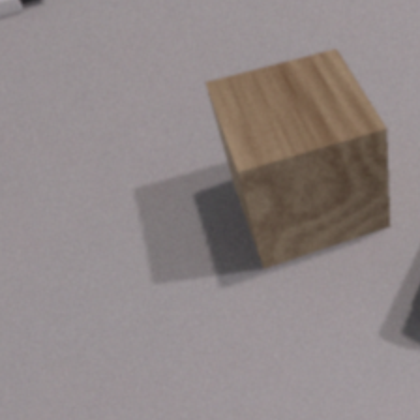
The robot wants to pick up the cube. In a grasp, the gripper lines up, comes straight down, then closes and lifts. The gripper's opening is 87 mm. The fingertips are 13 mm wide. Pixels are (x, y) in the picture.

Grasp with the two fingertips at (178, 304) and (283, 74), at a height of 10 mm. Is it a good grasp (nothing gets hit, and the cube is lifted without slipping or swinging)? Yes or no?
No
